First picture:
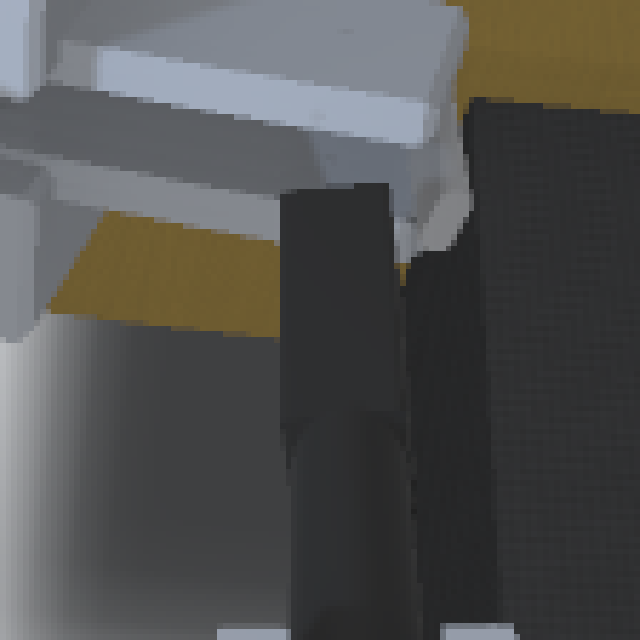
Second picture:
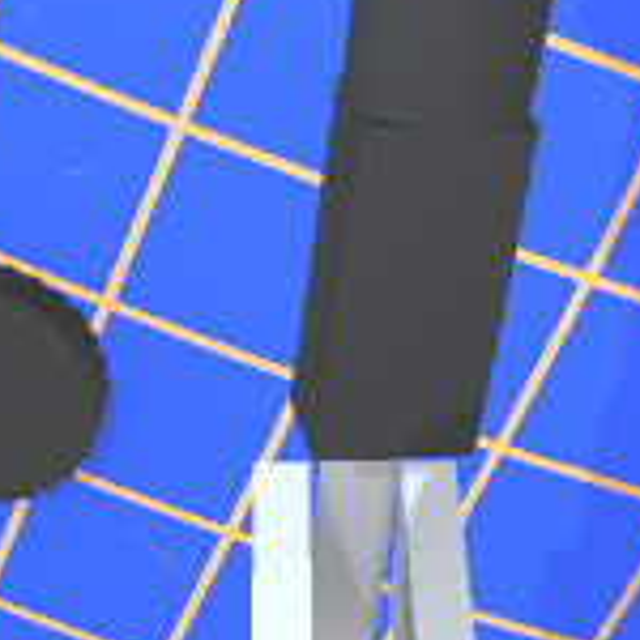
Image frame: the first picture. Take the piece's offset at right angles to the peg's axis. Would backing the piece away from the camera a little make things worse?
No
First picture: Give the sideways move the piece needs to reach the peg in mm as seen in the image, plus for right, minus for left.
+7.8 mm
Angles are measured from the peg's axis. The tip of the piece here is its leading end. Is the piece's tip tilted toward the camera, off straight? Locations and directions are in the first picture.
Yes.
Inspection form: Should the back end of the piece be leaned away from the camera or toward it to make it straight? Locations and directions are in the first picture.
The back end should be leaned 1.9° toward the camera.
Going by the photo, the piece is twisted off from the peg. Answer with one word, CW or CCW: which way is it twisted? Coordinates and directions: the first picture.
CCW
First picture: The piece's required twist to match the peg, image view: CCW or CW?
CW
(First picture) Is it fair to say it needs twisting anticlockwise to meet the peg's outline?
No
